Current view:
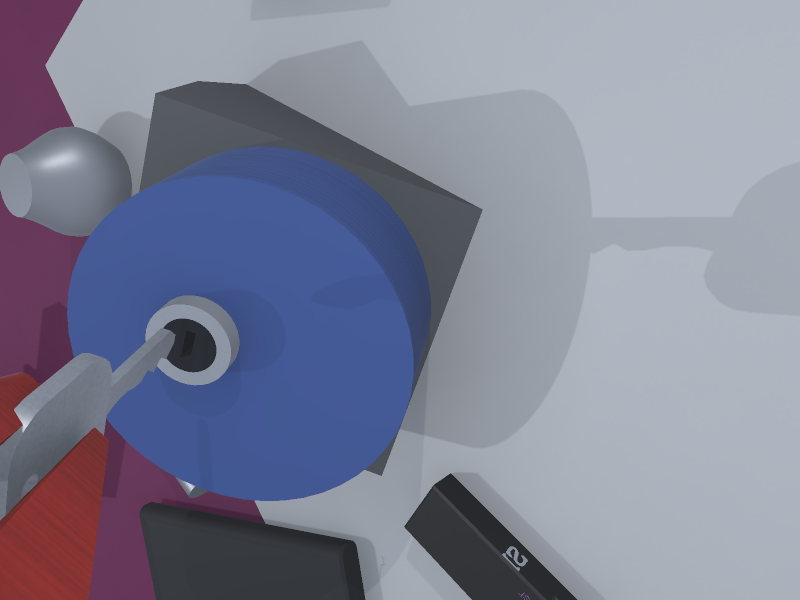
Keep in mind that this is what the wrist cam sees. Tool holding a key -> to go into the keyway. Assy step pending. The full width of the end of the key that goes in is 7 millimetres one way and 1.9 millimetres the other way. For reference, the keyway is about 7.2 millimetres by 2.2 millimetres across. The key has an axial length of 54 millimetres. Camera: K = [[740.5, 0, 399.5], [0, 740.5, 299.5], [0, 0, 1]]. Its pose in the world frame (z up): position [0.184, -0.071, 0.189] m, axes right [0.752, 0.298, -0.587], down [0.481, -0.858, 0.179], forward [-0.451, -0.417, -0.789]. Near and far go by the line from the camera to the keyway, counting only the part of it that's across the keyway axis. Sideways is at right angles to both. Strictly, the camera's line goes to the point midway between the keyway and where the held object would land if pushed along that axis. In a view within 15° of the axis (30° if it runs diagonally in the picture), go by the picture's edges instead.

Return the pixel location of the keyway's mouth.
[188, 345]
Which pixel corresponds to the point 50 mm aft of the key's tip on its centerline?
[15, 488]
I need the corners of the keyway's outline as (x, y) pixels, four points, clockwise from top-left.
[186, 329], [195, 333], [189, 361], [180, 357]
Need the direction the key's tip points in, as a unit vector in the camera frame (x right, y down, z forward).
[0.16, -0.39, 0.91]
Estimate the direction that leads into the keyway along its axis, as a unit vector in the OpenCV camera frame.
[0.16, -0.39, 0.91]
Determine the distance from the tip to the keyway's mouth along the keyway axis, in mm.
7.6 mm
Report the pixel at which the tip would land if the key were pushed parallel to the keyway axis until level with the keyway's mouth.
[185, 322]
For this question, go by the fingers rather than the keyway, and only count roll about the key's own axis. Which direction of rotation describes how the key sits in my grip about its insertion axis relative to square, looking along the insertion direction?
Counterclockwise
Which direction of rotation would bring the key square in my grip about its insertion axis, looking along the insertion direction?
Clockwise
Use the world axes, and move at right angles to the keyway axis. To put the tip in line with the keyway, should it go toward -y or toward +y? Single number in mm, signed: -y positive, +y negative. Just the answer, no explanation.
5.4
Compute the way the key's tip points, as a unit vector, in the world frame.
[-0.47, 0.00, -0.88]
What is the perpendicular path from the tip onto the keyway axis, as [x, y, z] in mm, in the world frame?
[1.3, -5.4, -0.7]
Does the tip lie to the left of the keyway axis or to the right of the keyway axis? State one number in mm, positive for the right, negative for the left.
-3.8
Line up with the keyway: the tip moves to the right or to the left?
Right
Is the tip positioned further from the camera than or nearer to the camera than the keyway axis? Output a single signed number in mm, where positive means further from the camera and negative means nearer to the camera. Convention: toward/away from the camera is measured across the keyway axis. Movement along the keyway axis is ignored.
-4.1
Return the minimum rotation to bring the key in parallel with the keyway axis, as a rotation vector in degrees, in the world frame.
[0, 0, 0]
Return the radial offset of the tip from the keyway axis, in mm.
5.6 mm
